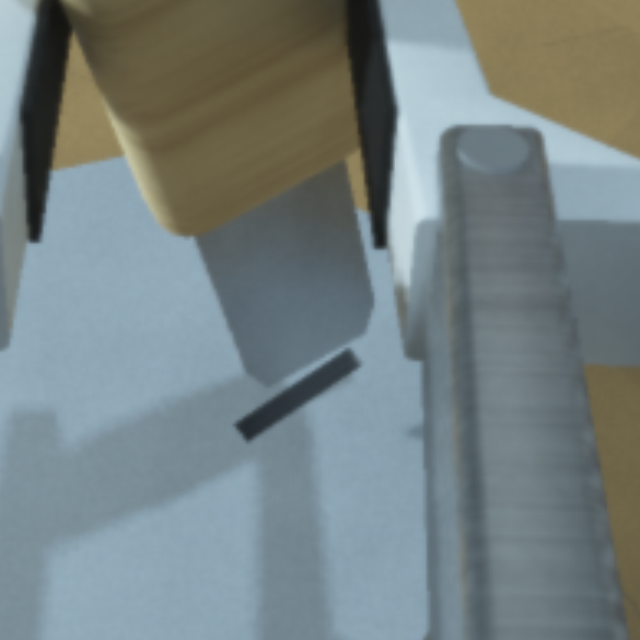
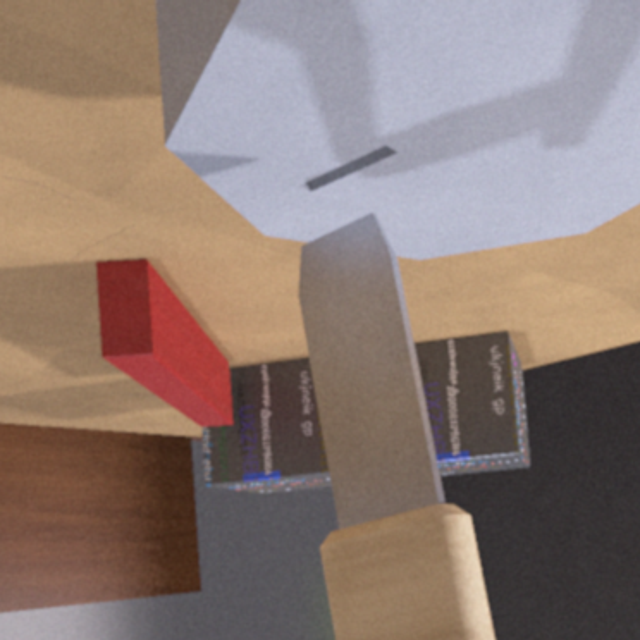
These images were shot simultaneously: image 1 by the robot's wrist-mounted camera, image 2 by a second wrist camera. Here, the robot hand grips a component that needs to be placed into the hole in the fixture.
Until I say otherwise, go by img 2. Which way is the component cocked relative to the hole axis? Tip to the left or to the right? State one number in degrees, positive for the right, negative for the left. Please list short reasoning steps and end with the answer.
Tip at x=337, y=230
50 mm back along its center line: x=394, y=533
If it were straight, that would be at x=361, y=539
The difference has a component of 33.0 px to the right
At about 6.43 px/mm, that's 33.0 / 6.43 = 5.1 mm
Its tail end leans asin(5.1 / 50) = 6° that way, so its tip points to the left
=> -6
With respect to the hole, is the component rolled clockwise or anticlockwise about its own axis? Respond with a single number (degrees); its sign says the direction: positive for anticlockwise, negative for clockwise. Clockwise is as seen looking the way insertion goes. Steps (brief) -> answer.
Across its tip, its midline runs from x=303, y=247 to x=374, y=213
Matched to the hole, that would run from x=306, y=248 to x=370, y=211
So it's rolled about 8° clockwise
=> -8
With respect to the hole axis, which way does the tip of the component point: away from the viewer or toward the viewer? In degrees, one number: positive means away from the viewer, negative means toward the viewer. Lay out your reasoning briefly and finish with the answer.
If it were straight, the component would be seen about 67° from end-on
It's seen about 62° from end-on
Its tail end leans 67 - 62 = 5° toward the viewer, so its tip points away from the viewer
=> +5
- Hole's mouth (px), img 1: x=299, y=394
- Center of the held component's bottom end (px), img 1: x=314, y=357
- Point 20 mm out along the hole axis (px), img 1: x=295, y=314
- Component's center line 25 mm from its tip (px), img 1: x=287, y=265
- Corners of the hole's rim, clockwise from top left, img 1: x=233, y=424, x=349, y=347, x=364, y=364, x=247, y=442
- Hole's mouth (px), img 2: x=346, y=169
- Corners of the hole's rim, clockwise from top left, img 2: x=298, y=185, x=386, y=145, x=398, y=152, x=310, y=192
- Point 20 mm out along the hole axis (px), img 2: x=355, y=291
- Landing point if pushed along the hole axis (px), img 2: x=333, y=170
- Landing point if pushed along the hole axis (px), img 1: x=316, y=395
